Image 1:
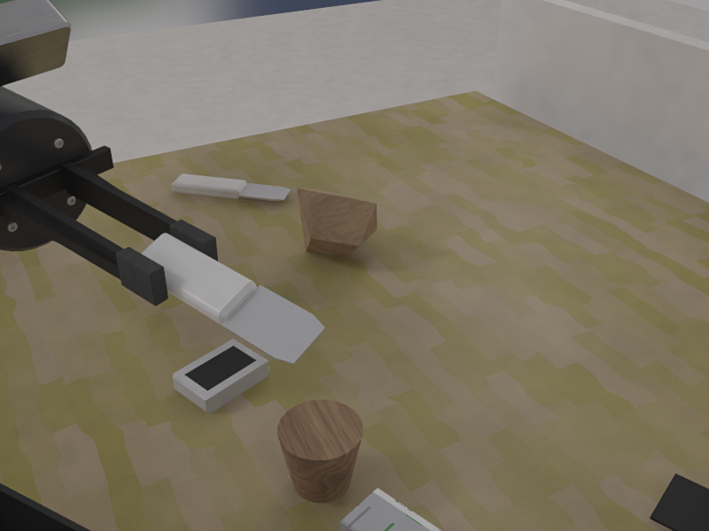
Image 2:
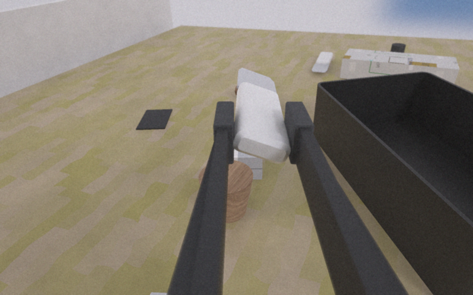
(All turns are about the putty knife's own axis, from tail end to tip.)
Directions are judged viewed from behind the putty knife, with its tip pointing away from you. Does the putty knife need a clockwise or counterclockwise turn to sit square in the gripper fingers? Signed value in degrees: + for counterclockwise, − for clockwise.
+20
